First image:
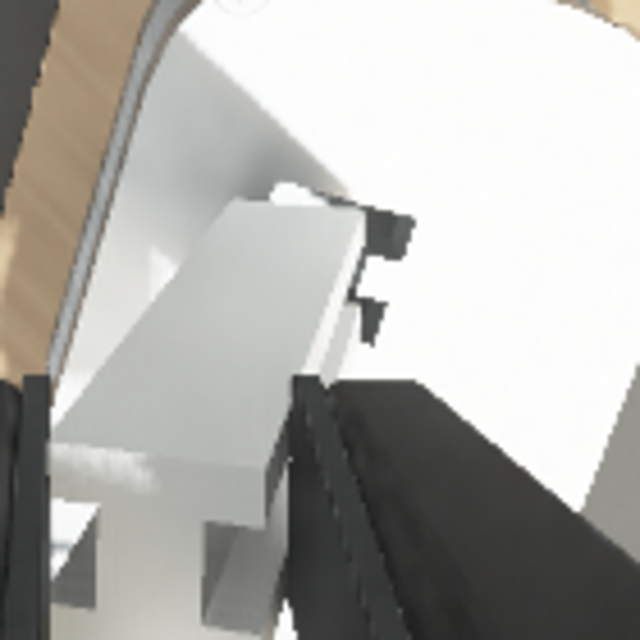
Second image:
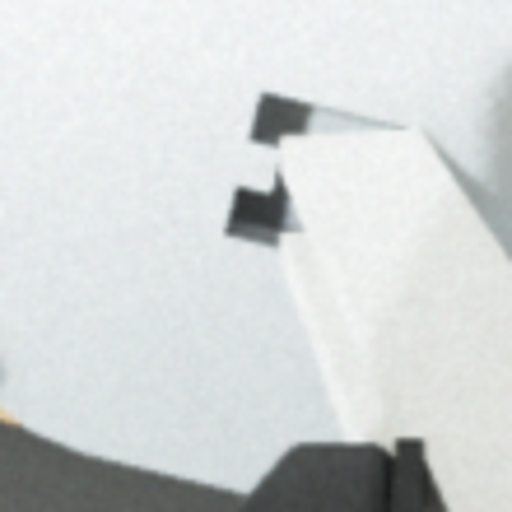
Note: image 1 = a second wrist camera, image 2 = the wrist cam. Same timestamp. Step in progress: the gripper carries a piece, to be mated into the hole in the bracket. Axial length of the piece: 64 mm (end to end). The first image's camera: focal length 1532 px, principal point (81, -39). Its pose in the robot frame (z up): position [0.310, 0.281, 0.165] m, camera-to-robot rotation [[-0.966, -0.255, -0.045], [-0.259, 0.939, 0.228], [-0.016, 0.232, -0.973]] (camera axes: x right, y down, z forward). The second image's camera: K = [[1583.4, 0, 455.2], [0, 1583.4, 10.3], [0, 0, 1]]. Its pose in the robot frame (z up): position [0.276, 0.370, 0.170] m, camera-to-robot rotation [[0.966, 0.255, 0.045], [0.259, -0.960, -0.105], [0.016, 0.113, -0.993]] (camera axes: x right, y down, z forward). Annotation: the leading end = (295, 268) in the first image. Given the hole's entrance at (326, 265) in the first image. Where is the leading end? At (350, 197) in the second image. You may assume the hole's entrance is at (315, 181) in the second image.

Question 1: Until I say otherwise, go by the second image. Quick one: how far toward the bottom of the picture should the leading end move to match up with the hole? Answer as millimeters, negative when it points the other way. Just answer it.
-0.8
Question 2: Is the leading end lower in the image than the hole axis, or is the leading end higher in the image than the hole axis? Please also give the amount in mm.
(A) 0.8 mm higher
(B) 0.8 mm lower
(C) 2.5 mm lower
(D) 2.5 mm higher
B
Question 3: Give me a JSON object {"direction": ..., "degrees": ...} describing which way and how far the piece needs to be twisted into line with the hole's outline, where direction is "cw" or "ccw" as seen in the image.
{"direction": "cw", "degrees": 15}
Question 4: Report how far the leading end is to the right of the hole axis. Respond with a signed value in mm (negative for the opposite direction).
3.3
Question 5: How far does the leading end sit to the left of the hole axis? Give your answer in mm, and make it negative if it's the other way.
-3.3
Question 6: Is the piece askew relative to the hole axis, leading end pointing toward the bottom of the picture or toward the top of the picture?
up
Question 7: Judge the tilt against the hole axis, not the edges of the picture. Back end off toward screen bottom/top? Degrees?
Toward screen bottom, 10°
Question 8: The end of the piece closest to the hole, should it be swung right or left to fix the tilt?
It should be swung right.
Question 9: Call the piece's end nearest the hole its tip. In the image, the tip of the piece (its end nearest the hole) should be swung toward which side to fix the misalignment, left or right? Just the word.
right
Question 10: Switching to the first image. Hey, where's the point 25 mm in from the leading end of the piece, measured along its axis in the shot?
(256, 348)
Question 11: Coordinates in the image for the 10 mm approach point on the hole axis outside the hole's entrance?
(341, 312)
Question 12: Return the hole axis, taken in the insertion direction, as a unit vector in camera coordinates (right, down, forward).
[0.02, -0.23, 0.97]
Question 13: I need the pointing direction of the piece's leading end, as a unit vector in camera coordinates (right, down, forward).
[0.26, -0.06, 0.96]
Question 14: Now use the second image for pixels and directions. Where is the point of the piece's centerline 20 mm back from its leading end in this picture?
(400, 295)
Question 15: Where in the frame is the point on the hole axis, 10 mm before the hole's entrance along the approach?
(307, 207)
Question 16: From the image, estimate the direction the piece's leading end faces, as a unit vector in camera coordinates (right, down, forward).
[-0.26, -0.27, 0.93]
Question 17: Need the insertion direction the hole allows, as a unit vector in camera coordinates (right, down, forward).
[-0.02, -0.11, 0.99]
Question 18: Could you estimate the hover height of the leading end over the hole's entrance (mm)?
2.7
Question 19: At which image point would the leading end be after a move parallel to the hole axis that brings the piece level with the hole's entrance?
(351, 190)
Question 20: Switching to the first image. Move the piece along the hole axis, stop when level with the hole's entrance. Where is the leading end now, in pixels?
(292, 256)
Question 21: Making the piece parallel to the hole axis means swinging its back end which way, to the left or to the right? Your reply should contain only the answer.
right
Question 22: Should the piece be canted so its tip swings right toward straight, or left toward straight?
Left
